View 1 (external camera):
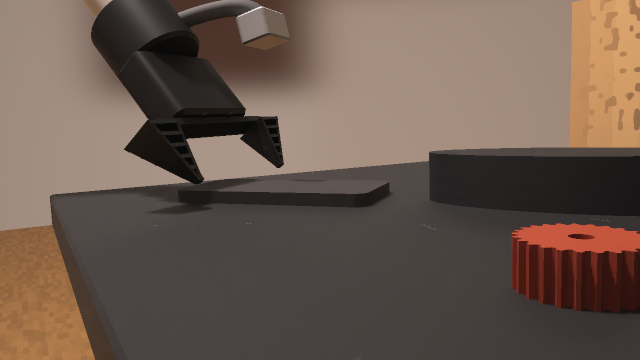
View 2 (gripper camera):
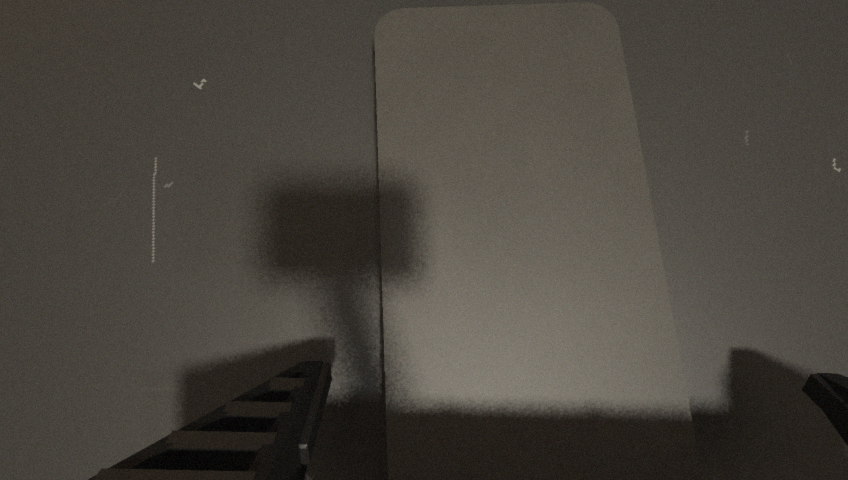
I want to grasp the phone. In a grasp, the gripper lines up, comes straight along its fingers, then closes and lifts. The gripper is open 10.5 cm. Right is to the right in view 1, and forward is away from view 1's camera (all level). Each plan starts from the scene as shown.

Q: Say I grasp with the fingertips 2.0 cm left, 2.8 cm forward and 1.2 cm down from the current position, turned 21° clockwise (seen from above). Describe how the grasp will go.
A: It slips out as the fingers close.

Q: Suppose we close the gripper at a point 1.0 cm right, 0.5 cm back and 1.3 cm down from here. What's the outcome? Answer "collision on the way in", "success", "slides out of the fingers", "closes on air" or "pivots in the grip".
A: success

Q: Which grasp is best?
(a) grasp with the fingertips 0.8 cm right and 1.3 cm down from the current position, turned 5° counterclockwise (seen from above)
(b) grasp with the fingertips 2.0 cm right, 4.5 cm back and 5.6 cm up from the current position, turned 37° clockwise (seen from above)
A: (a)

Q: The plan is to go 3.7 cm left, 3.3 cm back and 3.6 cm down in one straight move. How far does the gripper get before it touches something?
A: About 1.6 cm

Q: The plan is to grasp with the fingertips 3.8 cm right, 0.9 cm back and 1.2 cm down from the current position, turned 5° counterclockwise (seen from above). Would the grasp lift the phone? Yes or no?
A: Yes

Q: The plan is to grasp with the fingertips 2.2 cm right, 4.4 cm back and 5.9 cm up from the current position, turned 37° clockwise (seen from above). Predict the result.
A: The fingers miss it, and close on air.

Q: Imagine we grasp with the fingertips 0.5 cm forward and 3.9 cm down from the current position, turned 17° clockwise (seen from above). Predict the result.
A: A finger hits the table on the way in.
